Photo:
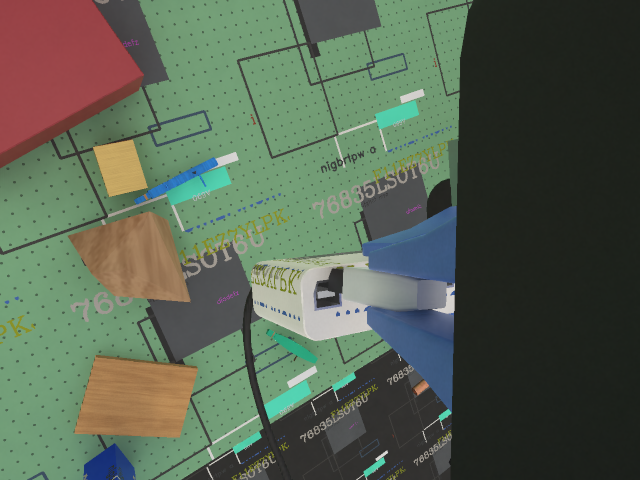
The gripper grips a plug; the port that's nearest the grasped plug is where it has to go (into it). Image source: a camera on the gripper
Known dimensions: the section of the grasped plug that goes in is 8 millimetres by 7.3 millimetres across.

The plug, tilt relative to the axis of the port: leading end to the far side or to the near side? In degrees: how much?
near side, 5 deg

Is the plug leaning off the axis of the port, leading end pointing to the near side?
yes

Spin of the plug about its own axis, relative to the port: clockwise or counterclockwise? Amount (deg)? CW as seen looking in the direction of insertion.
clockwise, 6 deg

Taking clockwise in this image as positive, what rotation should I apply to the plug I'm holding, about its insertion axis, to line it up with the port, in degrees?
-6°

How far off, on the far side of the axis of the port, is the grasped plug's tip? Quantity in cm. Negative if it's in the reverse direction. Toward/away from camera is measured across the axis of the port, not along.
0.22

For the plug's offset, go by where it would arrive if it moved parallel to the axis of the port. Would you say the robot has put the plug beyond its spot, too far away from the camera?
Yes

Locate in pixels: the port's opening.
[327, 294]

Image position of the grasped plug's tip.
[338, 279]

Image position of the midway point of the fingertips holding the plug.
[394, 288]

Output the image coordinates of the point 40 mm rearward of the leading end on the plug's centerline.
[429, 294]

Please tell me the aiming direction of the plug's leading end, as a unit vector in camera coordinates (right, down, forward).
[-0.54, -0.02, 0.84]

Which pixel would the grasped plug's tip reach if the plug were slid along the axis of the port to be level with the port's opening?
[336, 279]

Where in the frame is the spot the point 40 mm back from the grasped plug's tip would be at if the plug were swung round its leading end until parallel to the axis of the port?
[418, 292]

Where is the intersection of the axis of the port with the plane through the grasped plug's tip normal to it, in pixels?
[329, 294]
